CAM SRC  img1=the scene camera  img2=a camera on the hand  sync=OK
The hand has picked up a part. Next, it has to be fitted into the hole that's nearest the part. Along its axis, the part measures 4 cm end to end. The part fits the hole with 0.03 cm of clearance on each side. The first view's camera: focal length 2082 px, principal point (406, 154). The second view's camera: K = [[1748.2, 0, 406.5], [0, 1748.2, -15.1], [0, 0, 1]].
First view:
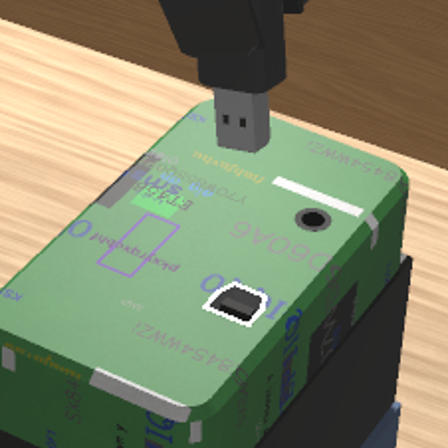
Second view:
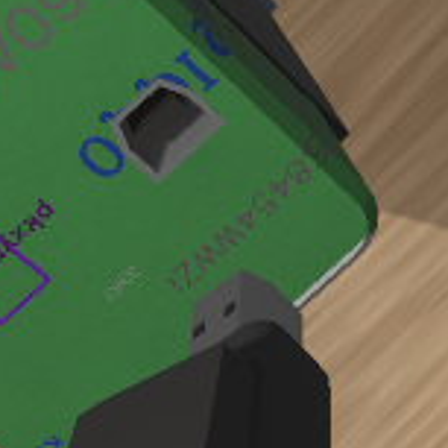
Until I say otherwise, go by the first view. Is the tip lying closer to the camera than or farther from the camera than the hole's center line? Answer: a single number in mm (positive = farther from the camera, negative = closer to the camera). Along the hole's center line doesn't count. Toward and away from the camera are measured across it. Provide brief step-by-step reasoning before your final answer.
The first view: tip at (246, 143), hole at (238, 303)
The second view: tip at (243, 310), hole at (163, 126)
Let g be the gap along the axis, d the offset away from the first view's camera, and s the offset to the right in the first view
s ≈ -0.2 mm
In the first view it looks 28.7 mm out along the axis: 0.75 g + 0.66 d = 28.7
In the second view it looks 18.3 mm out along the axis: 0.48 g - 0.58 d - 0.66 s = 18.3
Solving: g = 38.1 mm, d = 0.2 mm
Final answer: +0.2

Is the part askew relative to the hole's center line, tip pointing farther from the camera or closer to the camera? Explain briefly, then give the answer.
If it were straight, the part would be seen about 53° from end-on
It's seen about 67° from end-on
Its rear end leans 67 - 53 = 14° farther from the camera, so its tip points closer to the camera
Final answer: Closer

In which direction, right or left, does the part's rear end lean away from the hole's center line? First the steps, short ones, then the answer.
Tip at (246, 143)
10 mm back along its center line: (243, 91)
If it were straight, that would be at (249, 98)
The difference has a component of 6.6 px left
At about 5.66 px/mm, that's 6.6 / 5.66 = 1.2 mm
Its rear end leans asin(1.2 / 10) = 7° that way, so its tip points right
Final answer: Left
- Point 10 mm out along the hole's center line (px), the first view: (240, 263)
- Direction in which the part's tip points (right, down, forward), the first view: [0.03, 0.92, 0.39]
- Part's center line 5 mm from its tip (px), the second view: (241, 342)
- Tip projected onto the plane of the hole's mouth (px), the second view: (161, 127)
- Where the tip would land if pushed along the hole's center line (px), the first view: (237, 302)
